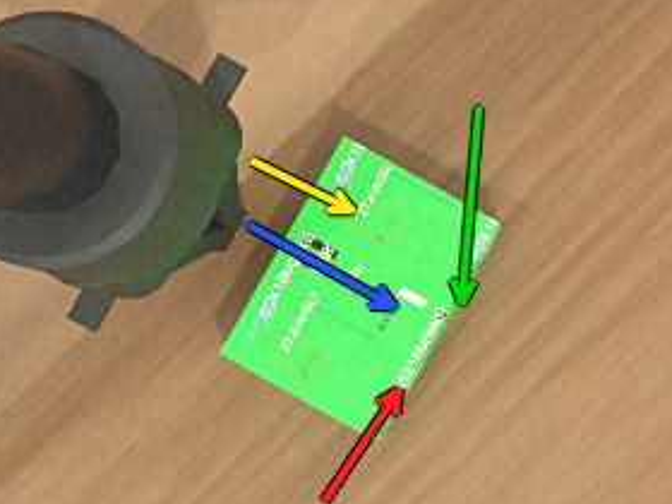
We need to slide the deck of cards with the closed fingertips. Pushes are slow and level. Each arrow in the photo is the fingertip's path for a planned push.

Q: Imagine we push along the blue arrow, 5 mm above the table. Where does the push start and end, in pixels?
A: From [249, 225] to [393, 306]

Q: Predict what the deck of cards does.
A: It slides along with almost no turn.
